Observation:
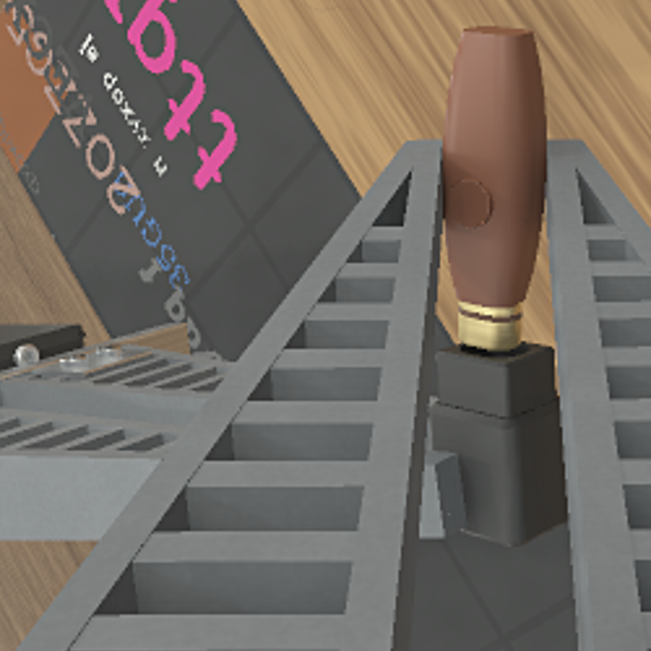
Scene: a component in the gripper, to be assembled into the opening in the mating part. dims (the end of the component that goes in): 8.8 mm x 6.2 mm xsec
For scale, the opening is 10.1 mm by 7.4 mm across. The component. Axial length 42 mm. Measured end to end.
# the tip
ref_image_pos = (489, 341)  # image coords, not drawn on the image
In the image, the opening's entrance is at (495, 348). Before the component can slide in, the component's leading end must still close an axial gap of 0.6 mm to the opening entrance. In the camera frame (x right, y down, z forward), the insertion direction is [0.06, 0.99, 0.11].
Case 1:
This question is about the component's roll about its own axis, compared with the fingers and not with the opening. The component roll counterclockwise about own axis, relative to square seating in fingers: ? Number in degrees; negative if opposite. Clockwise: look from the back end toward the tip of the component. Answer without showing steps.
-31
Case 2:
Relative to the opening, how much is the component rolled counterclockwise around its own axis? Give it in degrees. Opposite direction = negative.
+11
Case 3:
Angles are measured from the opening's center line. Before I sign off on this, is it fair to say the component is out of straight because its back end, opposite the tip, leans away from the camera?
No
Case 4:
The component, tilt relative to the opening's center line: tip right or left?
left
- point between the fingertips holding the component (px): (494, 173)
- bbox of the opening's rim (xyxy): [460, 339, 530, 357]
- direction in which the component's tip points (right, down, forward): [-0.03, 0.98, 0.19]
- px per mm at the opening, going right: 7.5
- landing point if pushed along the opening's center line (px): (490, 345)
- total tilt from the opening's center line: 7°
